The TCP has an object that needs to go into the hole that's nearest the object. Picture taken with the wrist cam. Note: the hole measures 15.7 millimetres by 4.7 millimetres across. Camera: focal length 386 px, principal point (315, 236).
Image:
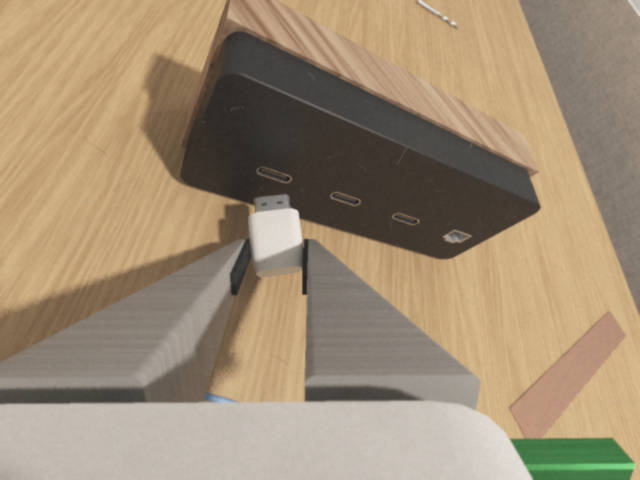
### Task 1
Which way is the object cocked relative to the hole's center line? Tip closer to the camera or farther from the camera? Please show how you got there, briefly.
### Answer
Tip at (271, 198)
30 mm back along its center line: (278, 261)
If it were straight, that would be at (267, 259)
The difference has a component of 2.3 px farther from the camera
At about 1.13 px/mm, that's 2.3 / 1.13 = 2.0 mm
Its back end leans asin(2.0 / 30) = 4° that way, so its tip points closer to the camera
=> closer

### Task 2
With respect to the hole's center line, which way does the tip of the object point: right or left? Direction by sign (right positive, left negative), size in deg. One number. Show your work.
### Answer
Tip at (271, 198)
30 mm back along its center line: (278, 261)
If it were straight, that would be at (267, 259)
The difference has a component of 10.7 px right
At about 2.5 px/mm, that's 10.7 / 2.5 = 4.3 mm
Its back end leans asin(4.3 / 30) = 8° that way, so its tip points left
=> -8

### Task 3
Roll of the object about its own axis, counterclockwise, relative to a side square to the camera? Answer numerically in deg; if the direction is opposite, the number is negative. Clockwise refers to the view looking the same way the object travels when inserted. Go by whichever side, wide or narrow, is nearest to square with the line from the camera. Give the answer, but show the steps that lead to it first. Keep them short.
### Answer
Across its tip, its midline runs from (254, 200) to (288, 196)
Square to the camera, that would run from (254, 199) to (288, 196)
So it's rolled about 2° counterclockwise
=> 2

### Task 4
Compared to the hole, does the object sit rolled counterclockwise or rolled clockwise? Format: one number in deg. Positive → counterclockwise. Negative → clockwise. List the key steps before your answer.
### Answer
Across its tip, its midline runs from (254, 200) to (288, 196)
Matched to the hole, that would run from (255, 195) to (287, 200)
So it's rolled about 29° counterclockwise
=> 29

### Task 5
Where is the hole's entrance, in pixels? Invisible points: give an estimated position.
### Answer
(274, 175)

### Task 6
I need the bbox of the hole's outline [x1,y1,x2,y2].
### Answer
[257, 167, 290, 182]

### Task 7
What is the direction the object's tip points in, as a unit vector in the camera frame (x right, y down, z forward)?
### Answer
[-0.14, -0.89, 0.43]

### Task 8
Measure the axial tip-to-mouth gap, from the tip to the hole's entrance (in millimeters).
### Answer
11.7

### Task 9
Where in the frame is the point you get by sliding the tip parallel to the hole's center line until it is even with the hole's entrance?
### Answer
(272, 177)
